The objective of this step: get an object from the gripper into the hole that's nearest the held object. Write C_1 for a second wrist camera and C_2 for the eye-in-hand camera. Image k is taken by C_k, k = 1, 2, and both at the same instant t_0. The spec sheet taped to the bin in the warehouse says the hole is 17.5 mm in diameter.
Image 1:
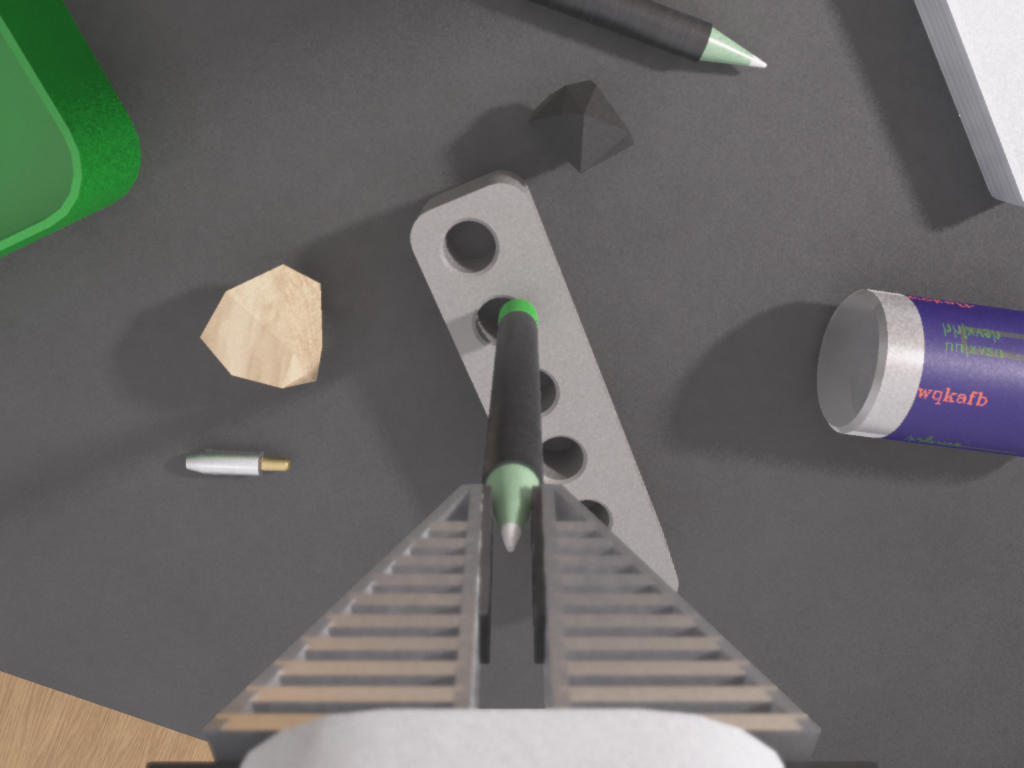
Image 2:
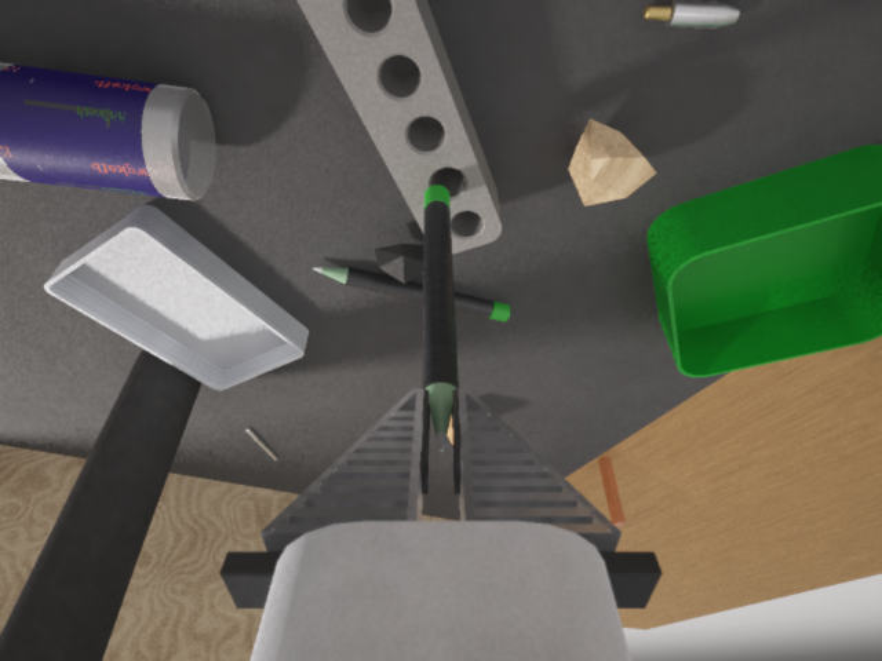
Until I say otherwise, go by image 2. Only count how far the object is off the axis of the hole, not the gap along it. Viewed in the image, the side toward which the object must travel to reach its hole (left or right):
Right
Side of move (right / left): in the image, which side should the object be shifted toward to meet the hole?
Right
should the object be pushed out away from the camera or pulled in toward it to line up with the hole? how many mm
pulled in toward the camera, 4 mm
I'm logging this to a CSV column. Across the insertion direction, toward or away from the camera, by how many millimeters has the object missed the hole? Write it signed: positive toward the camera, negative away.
-4
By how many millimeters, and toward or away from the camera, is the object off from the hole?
4 mm away from the camera.
